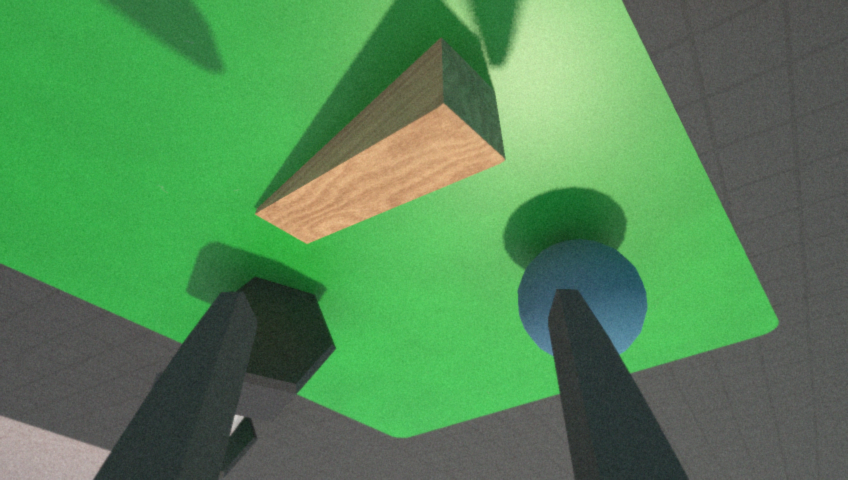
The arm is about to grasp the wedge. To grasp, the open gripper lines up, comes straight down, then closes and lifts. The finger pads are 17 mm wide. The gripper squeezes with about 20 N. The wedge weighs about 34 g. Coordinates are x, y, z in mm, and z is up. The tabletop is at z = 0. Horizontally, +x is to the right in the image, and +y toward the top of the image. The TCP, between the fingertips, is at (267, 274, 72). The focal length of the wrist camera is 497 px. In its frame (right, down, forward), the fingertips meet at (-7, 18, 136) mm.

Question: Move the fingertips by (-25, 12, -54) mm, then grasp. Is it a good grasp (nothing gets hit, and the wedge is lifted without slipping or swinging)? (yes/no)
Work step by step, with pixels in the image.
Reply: Open fingertips: (204, 147) and (456, 143)
Their height above the table: 17 mm
Way in: a finger hits the wedge at (469, 159).
Answer: no

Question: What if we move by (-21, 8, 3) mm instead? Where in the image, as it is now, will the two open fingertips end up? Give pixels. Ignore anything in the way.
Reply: (160, 296) and (478, 294)

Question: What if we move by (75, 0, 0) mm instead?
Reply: (521, 307) and (828, 305)
